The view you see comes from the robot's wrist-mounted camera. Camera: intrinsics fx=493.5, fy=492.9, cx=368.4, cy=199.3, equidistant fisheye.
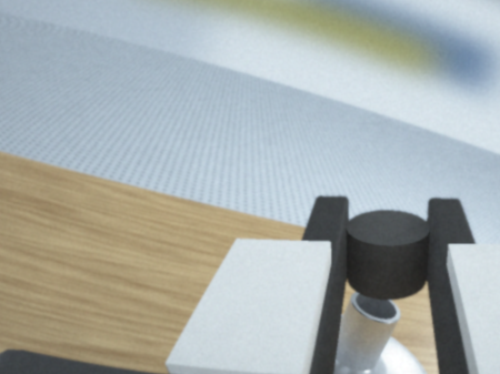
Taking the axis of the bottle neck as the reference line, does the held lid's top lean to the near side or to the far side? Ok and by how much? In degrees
near side, 6 deg
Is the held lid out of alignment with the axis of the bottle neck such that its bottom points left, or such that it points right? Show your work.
Bottom at (386, 278)
10 mm back along its center line: (387, 245)
If it were straight, that would be at (401, 247)
The difference has a component of 12.9 px left
At about 3.92 px/mm, that's 12.9 / 3.92 = 3.3 mm
Its top leans asin(3.3 / 10) = 19° that way, so its bottom points right
So: right
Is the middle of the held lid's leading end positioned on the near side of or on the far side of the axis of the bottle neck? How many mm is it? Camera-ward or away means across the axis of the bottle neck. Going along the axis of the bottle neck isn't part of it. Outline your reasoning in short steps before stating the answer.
Bottom at (386, 278), bottle neck at (376, 305)
Gap along the axis ≈ 10.7 mm
Pushed straight on, it lands at (372, 310)
Its miss has a component of 6.1 px to the near side
Scale that way ≈ 1.85 px/mm
Offset = 6.1 / 1.85 = 3.3 mm
So: near side, 3.3 mm
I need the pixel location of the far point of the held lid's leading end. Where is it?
(393, 260)
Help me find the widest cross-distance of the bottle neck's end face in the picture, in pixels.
53 px
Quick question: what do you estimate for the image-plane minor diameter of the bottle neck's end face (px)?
27 px
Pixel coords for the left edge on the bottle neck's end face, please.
(352, 294)
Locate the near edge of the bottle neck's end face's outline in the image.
(370, 318)
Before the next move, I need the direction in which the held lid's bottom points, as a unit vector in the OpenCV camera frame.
[-0.01, 0.93, 0.38]
